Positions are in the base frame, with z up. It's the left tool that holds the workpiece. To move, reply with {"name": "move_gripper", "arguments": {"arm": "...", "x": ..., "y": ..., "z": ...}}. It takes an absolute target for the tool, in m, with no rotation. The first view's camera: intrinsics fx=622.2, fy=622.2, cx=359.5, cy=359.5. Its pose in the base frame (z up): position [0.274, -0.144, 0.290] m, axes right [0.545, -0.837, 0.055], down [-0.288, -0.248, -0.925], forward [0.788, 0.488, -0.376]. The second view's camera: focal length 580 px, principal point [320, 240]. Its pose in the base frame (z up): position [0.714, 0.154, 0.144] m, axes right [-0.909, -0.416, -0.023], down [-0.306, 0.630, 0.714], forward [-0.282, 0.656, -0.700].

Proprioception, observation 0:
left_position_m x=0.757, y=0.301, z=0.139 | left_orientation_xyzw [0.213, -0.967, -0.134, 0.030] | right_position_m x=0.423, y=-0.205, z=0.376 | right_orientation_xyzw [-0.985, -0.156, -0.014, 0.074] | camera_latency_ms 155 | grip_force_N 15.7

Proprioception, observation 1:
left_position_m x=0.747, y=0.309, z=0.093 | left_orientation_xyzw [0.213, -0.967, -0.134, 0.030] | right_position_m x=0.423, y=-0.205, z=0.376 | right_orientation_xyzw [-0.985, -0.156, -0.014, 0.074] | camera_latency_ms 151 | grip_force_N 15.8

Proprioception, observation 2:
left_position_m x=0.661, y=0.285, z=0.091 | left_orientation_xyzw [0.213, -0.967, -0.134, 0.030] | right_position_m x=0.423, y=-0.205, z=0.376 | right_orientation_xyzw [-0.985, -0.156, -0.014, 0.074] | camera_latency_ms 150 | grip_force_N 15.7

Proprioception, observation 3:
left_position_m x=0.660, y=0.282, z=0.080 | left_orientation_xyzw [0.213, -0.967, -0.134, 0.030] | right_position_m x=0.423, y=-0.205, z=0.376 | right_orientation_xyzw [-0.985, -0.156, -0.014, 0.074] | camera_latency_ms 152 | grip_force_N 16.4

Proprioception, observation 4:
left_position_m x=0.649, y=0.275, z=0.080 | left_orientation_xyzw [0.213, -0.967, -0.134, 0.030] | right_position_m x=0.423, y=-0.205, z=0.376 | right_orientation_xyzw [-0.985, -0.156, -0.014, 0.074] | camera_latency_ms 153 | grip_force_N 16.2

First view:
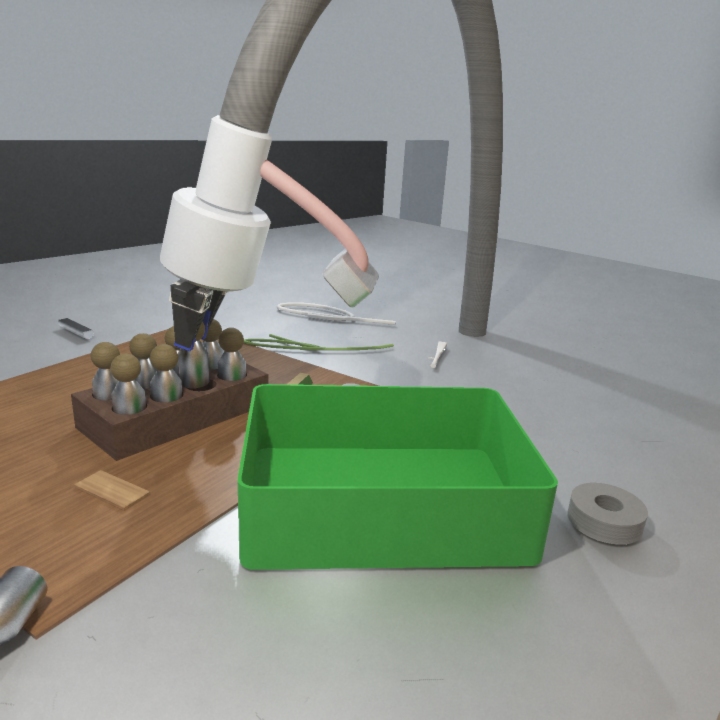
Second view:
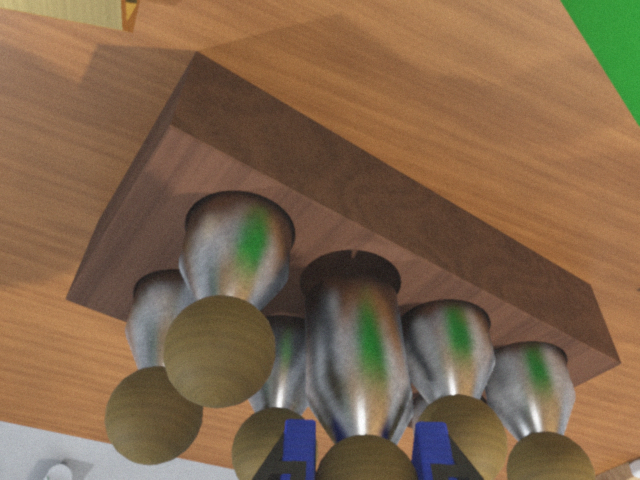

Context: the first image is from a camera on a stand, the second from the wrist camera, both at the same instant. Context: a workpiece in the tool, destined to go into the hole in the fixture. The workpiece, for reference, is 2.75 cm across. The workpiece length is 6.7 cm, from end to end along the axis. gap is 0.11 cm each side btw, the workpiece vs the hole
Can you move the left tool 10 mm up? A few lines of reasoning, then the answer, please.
Now at x=0.649, y=0.275, z=0.080
Move by x=0.000, y=0.000, z=0.010
x: 0.649 + 0.000 = 0.649
y: 0.275 + 0.000 = 0.275
z: 0.080 + 0.010 = 0.090
So: {"name": "move_gripper", "arguments": {"arm": "left", "x": 0.649, "y": 0.275, "z": 0.090}}

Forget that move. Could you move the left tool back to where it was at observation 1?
{"name": "move_gripper", "arguments": {"arm": "left", "x": 0.747, "y": 0.309, "z": 0.093}}

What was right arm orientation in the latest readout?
[-0.985, -0.156, -0.014, 0.074]
